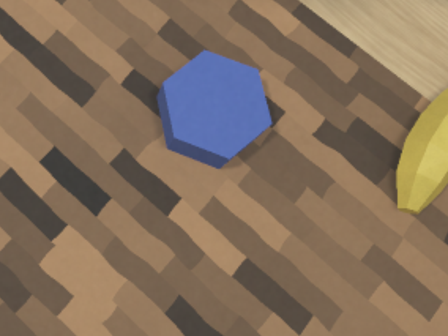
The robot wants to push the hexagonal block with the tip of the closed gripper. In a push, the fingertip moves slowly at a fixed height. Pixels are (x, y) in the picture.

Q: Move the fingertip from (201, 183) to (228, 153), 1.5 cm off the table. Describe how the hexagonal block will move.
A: It slides, and turns counterclockwise by about 15° (seen from above).
